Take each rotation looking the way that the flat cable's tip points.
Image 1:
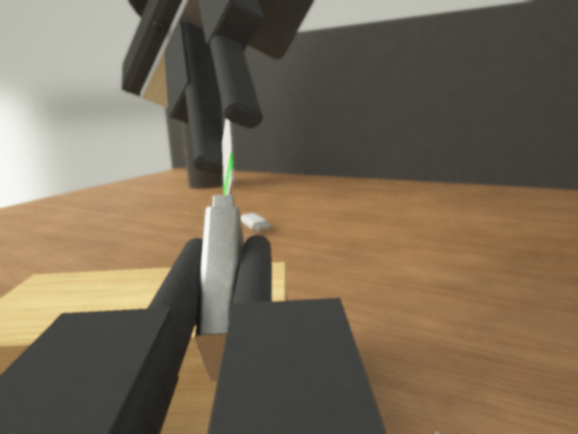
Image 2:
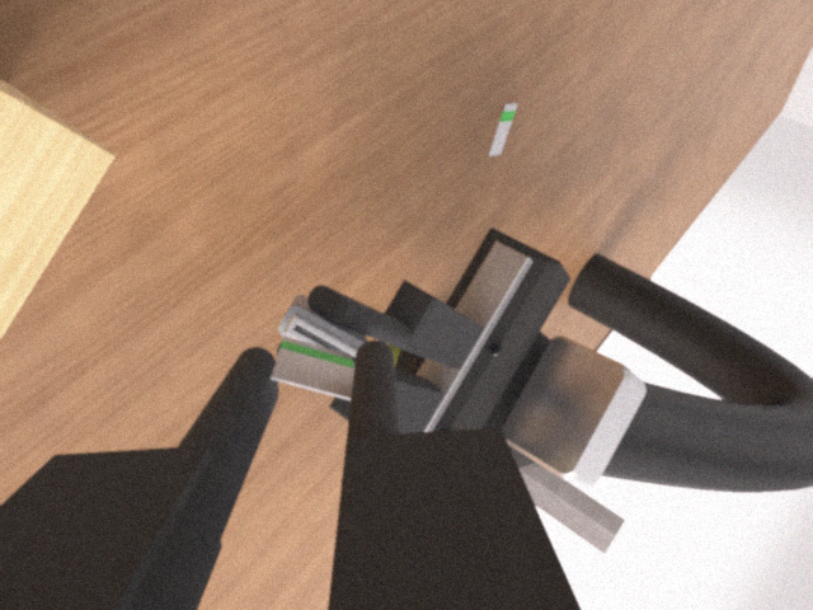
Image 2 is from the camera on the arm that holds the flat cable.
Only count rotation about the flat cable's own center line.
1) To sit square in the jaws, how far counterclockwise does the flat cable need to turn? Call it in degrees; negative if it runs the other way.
+21
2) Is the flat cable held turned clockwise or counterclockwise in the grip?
Clockwise
